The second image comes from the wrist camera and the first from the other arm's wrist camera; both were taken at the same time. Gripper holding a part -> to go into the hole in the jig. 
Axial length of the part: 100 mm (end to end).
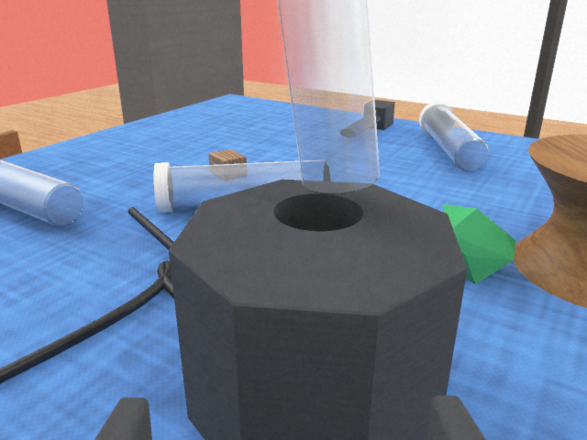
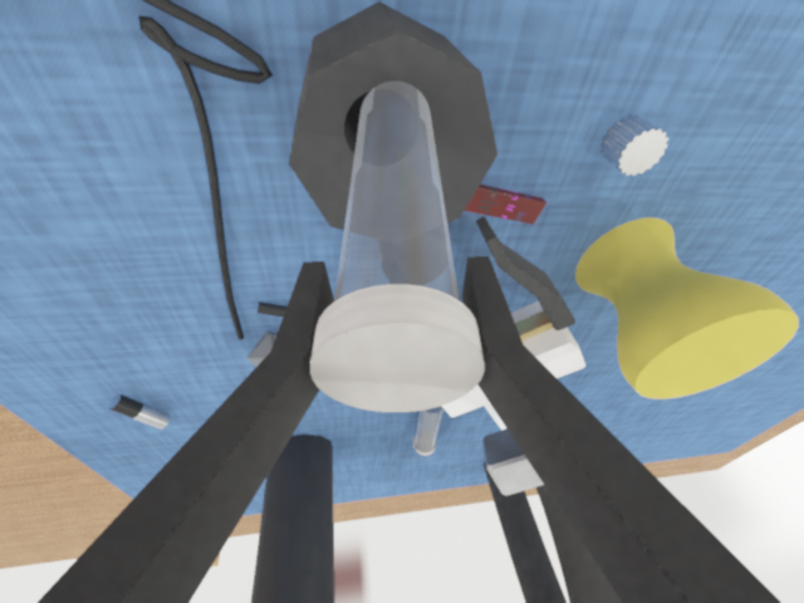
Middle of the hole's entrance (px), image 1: [318, 211]
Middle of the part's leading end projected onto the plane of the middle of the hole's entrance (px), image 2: [392, 109]
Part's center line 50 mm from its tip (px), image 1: [323, 8]
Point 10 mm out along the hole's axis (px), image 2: [384, 141]
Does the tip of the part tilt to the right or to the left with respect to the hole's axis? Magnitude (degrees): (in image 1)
Right, 8°
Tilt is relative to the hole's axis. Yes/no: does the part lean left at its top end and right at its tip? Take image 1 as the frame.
yes
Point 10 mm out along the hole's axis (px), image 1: [319, 180]
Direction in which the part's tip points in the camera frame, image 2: [-0.02, -0.76, 0.66]
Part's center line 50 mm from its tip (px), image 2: [396, 202]
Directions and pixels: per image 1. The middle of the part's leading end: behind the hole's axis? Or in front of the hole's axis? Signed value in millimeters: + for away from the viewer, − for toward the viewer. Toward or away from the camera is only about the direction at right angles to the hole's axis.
4.7
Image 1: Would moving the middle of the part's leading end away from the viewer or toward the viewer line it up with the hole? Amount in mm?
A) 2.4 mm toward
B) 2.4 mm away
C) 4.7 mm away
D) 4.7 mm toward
D
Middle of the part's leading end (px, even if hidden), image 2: [395, 118]
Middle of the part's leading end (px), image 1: [340, 180]
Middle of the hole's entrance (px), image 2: [381, 130]
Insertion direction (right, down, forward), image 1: [0.00, 0.91, 0.42]
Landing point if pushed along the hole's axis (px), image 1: [339, 205]
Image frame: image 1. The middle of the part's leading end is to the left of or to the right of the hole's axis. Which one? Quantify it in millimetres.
Right, 6.7 mm
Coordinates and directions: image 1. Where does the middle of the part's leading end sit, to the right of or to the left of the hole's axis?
Right
